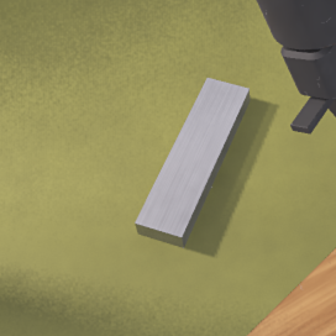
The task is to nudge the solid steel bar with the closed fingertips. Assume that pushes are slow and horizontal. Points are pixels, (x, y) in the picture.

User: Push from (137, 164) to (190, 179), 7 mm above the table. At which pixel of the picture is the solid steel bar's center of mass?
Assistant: (196, 158)

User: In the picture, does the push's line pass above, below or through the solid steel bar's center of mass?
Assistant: Below it

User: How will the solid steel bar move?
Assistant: It slides, and turns counterclockwise by about 25° (seen from above).
